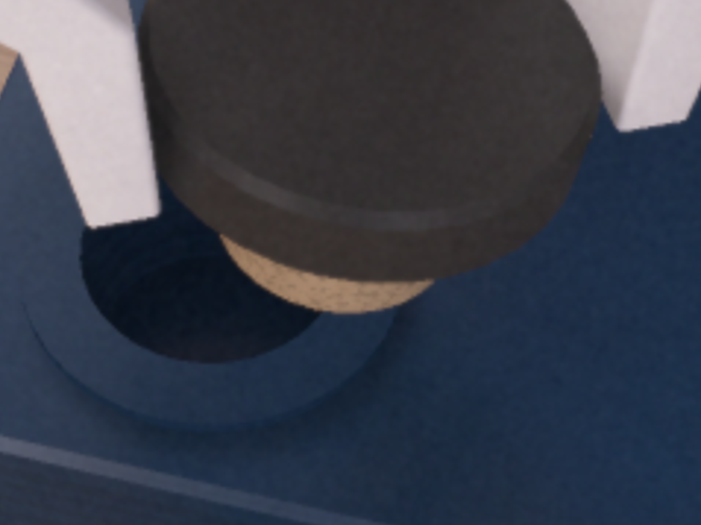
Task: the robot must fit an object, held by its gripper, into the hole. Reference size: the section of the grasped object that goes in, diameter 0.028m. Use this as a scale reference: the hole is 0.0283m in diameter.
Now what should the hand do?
Swing the object's top 3.7° to the left and 2.5° toward the viewer, pivoting on its bottom. Shift the object 1.26 cm to the left and 0.45 cm away from the viewer. Then slide it straight in.
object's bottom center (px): [335, 211]
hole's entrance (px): [210, 247]
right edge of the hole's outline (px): [342, 253]
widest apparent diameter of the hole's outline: 262 px
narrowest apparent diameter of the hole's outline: 216 px
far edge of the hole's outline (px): [217, 145]
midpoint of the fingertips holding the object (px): [356, 69]
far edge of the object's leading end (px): [334, 122]
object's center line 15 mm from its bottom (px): [355, 105]
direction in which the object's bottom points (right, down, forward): [-0.03, 0.70, 0.72]
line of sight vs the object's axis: 39.5°
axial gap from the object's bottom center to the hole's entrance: 1.37 cm
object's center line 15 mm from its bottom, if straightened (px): [345, 110]
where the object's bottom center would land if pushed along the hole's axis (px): [327, 288]
